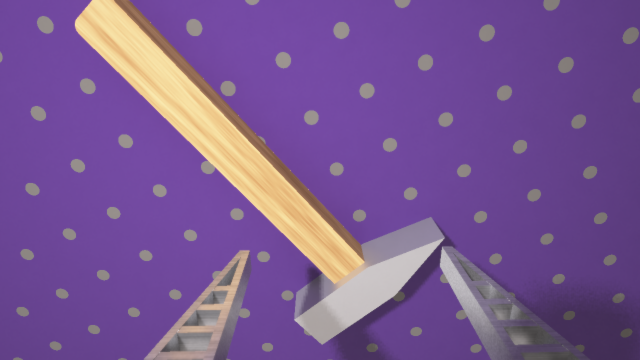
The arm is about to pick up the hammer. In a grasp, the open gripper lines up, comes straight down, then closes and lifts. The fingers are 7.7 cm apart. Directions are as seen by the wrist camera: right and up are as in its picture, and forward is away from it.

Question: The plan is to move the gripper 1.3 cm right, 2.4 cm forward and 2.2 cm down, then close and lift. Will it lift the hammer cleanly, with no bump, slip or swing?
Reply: No.
